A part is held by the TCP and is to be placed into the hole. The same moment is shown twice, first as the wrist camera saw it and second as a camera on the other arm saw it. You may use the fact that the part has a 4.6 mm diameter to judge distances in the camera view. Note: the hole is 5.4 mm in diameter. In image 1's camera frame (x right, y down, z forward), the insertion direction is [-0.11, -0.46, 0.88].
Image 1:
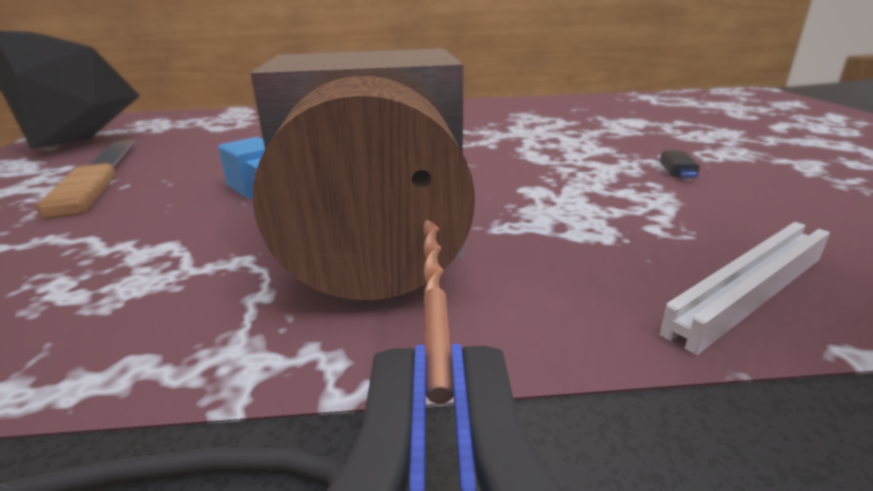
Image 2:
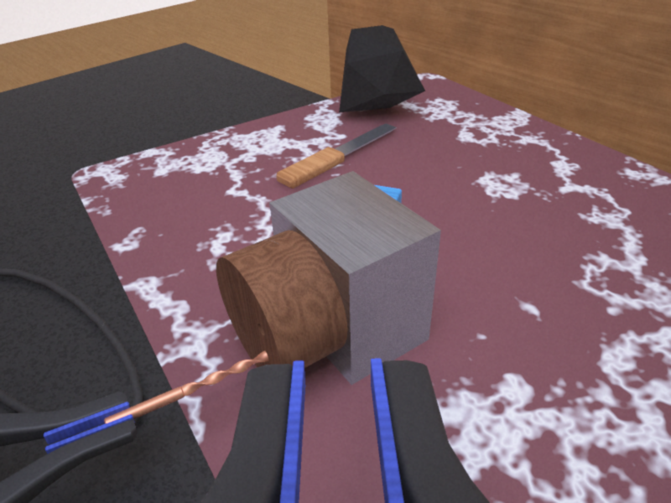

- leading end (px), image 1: (431, 225)
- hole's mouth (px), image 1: (421, 179)
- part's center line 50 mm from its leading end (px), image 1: (437, 336)
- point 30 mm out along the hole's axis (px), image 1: (434, 227)
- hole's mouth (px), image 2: (261, 329)
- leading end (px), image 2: (266, 355)
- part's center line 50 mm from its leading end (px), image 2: (146, 406)
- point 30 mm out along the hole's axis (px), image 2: (191, 363)
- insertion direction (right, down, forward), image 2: [0.82, -0.37, 0.43]
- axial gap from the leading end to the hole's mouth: 0 mm
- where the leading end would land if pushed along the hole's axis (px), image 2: (267, 355)
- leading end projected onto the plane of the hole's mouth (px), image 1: (431, 225)

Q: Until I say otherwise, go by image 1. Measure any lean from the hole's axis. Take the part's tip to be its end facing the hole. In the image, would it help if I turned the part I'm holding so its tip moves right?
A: No

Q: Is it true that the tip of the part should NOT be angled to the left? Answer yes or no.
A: no

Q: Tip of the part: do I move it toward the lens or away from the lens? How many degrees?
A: Toward the lens, 2°

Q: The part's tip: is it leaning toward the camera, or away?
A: away

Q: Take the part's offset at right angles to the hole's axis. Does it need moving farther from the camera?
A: No.
